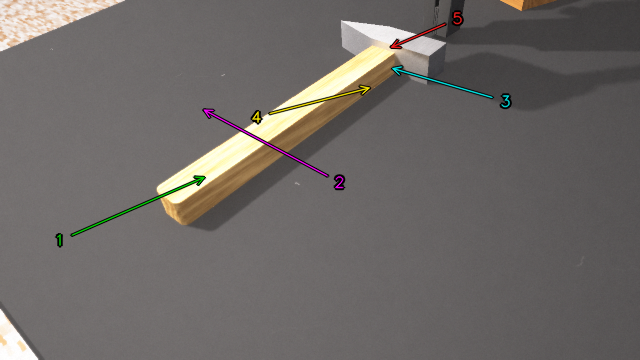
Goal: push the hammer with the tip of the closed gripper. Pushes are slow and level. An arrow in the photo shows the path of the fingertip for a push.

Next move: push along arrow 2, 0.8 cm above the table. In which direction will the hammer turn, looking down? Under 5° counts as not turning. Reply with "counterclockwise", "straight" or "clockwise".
clockwise
